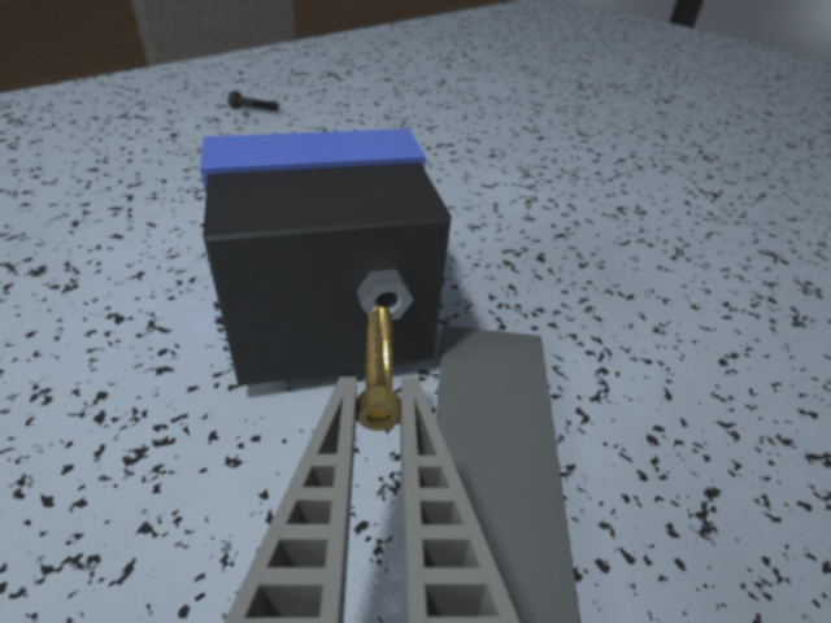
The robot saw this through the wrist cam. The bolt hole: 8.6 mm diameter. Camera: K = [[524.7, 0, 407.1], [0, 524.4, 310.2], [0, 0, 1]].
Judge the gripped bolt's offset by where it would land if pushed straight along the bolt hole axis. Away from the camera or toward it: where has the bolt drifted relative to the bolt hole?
Toward it

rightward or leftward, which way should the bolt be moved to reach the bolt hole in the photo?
rightward

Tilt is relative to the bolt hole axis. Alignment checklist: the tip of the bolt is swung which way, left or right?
right

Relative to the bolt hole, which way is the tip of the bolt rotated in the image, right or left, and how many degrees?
Right, 11 degrees

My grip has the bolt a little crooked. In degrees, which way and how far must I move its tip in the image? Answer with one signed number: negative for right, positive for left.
11°

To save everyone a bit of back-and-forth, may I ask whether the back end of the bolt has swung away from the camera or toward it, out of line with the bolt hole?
Toward

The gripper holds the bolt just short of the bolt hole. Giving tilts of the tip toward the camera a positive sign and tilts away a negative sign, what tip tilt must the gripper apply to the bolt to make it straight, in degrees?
+7°
